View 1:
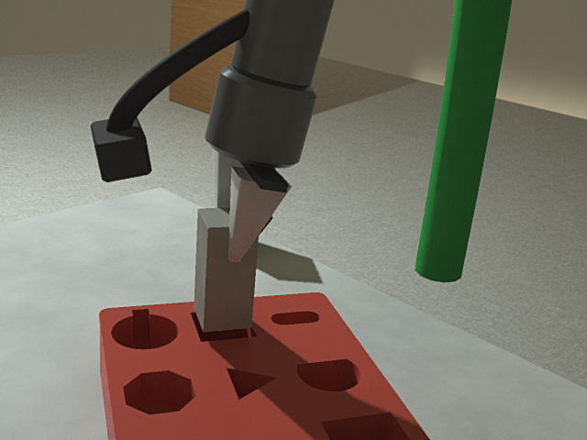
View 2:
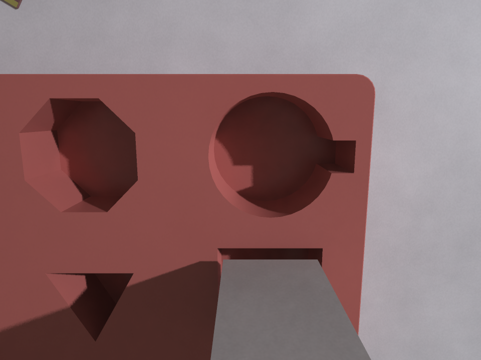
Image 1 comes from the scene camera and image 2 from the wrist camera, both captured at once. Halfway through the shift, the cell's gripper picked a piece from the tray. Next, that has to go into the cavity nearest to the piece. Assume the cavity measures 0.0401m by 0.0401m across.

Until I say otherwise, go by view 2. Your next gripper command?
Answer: It's lined up and straight, so slide it straight in.

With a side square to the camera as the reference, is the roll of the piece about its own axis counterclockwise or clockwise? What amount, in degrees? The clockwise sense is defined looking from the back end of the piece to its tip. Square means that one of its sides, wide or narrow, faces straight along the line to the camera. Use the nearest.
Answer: Clockwise, 9°
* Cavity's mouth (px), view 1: [223, 324]
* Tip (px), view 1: [222, 318]
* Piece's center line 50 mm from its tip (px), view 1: [225, 254]
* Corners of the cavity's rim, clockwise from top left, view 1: [190, 312], [243, 308], [257, 336], [200, 342]
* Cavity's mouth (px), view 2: [269, 296]
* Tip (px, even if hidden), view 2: [269, 301]
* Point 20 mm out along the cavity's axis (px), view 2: [274, 328]
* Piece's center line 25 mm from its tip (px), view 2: [276, 346]
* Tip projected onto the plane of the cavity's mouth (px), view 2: [268, 294]
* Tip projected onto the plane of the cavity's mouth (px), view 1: [221, 324]
